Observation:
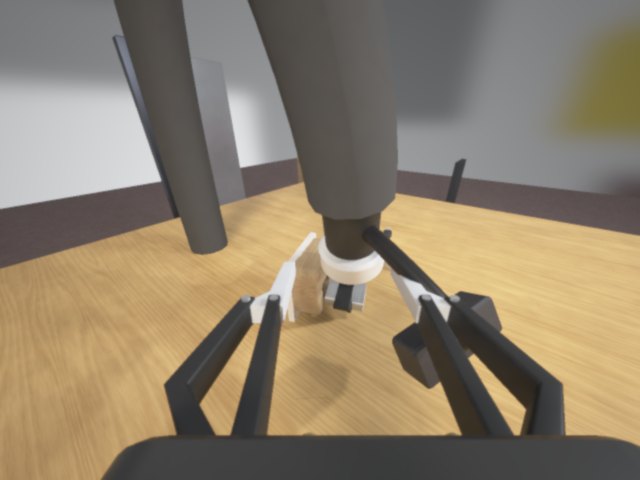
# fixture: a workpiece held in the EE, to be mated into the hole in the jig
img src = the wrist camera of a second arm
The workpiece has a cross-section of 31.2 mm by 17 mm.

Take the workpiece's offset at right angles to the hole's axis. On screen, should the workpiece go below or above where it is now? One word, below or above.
above

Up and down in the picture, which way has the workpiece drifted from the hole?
Down

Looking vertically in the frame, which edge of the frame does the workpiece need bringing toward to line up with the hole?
The top edge
